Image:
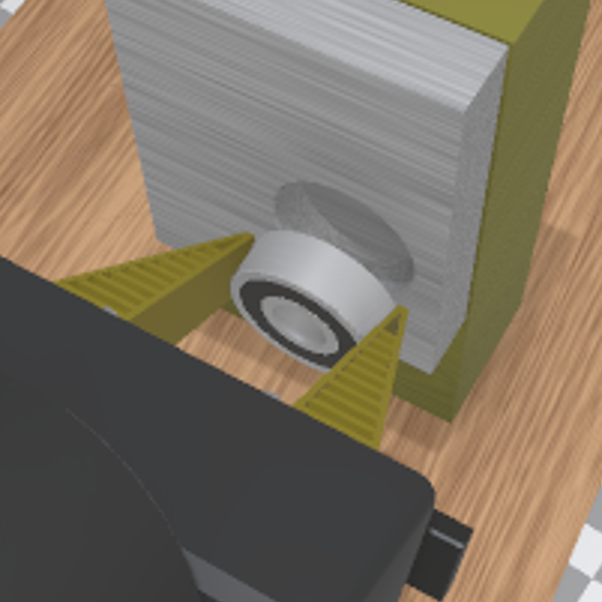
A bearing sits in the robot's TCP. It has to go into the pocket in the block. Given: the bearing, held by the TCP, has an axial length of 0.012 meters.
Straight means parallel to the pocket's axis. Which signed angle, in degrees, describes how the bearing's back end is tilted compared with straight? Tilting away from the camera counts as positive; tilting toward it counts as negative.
+2°
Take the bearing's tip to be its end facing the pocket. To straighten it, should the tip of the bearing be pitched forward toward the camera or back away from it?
The tip should be pitched back away from the camera.
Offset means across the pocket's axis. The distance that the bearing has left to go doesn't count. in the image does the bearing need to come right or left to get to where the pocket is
left
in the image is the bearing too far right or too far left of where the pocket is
too far right
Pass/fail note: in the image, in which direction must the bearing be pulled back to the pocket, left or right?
Left
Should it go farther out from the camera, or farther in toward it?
Farther out from the camera, 3.8 mm.
